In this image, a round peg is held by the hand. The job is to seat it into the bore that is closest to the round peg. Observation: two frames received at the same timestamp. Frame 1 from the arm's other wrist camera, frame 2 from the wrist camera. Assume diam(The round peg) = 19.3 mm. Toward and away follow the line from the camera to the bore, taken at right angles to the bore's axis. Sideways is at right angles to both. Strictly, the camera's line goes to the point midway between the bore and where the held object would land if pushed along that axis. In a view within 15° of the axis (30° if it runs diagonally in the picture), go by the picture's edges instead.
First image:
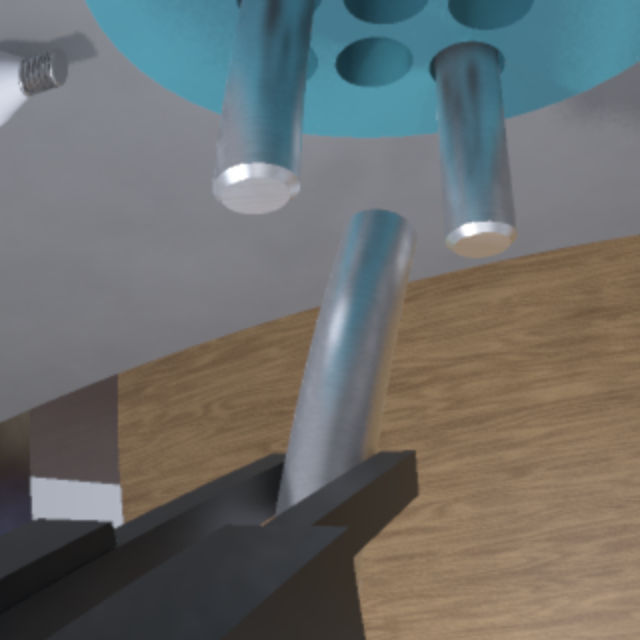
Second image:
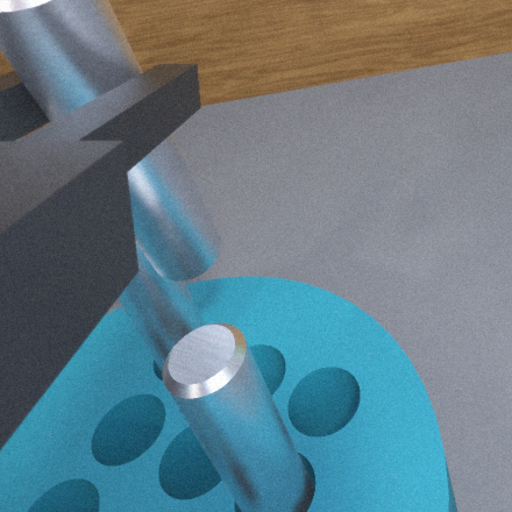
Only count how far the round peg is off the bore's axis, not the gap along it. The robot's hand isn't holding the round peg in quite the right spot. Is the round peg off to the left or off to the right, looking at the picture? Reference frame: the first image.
It's off to the right.
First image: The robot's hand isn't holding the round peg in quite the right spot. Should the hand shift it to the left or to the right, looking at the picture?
It should shift it to the left.
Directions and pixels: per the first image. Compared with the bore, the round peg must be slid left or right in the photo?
Left
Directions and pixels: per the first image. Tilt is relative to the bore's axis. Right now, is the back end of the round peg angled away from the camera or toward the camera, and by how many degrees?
Toward the camera, 14 degrees
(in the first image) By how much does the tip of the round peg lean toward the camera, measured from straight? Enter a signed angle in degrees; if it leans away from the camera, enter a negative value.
-14°
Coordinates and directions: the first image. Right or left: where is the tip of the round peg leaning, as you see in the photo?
right
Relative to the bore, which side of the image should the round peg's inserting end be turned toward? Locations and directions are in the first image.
Left
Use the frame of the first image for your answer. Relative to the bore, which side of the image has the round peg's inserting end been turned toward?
Right
